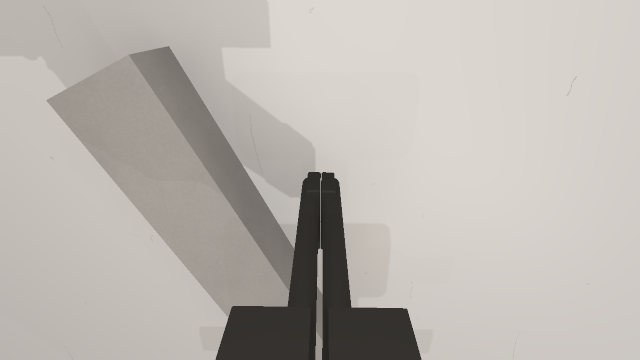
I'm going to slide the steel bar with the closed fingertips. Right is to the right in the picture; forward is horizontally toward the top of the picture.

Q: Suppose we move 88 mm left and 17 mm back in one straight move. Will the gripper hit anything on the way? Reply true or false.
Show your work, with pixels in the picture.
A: Path of the gripper's tip: (320, 200) to (111, 234)
Height above the table: 12 mm to 12 mm
After 16 mm, a finger hits the steel bar at (258, 247).
Answer: true
